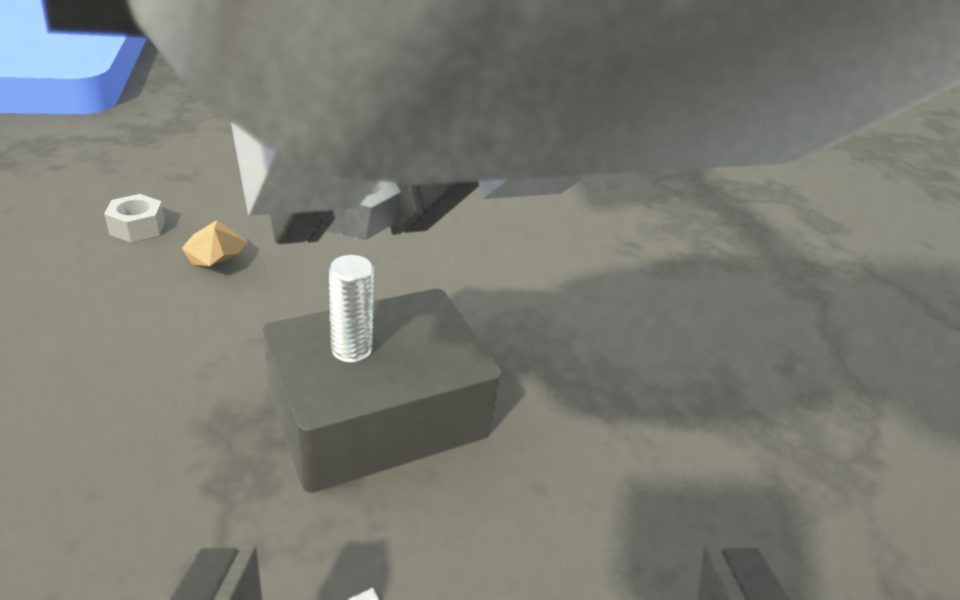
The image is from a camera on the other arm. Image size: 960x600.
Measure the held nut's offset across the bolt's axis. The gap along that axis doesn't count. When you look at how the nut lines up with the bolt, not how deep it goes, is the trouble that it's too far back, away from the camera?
No
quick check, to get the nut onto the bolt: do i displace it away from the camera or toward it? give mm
away from the camera, 1.2 mm
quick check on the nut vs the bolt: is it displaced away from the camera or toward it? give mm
toward the camera, 1.2 mm
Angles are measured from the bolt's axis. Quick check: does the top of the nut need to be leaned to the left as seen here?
Yes.
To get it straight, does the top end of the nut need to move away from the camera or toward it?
Away
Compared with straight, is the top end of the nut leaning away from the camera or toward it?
Toward
